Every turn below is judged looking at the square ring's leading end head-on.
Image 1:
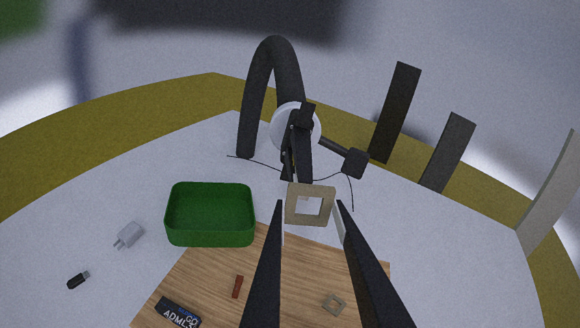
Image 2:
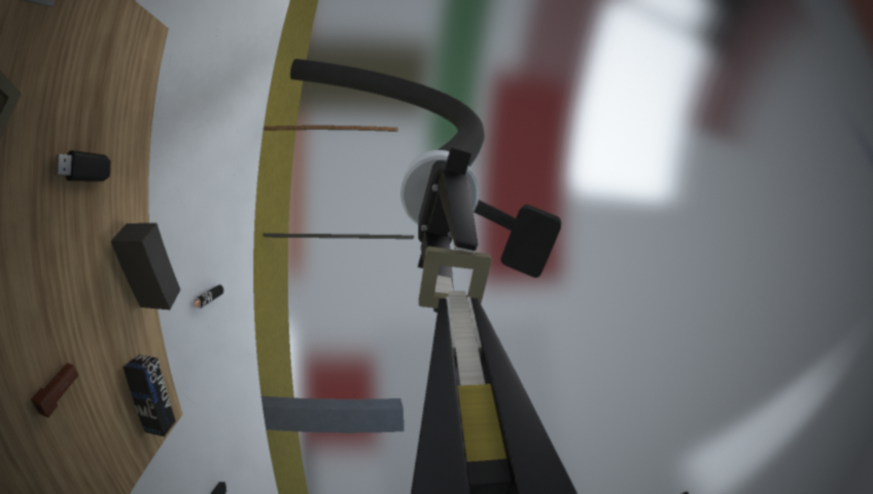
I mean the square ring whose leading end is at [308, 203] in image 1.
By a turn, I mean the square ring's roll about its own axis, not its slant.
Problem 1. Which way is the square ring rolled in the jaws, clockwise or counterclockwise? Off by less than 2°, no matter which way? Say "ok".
Counterclockwise

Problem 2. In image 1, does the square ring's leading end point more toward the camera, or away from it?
Away

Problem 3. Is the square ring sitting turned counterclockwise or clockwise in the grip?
Counterclockwise
